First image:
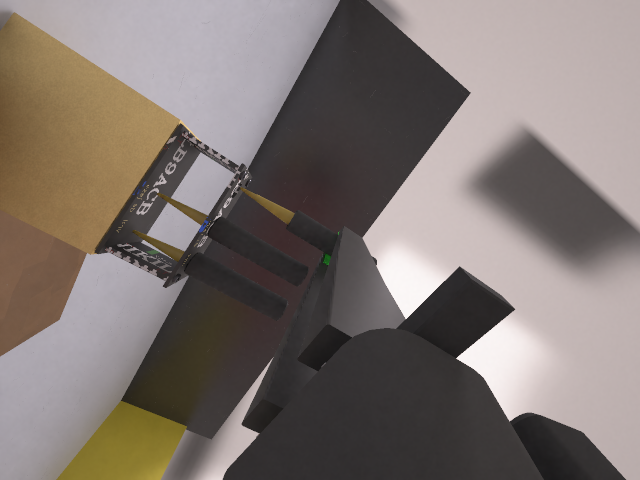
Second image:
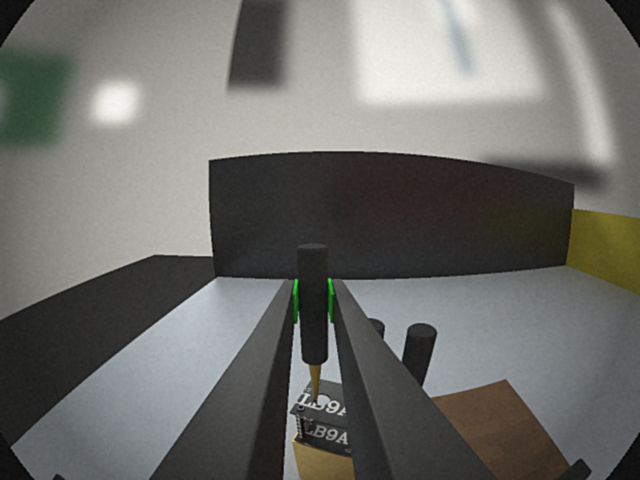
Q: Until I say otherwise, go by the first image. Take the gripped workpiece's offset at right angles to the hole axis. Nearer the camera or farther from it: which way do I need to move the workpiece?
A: Farther from it.
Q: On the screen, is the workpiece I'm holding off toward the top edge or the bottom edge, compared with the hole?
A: top
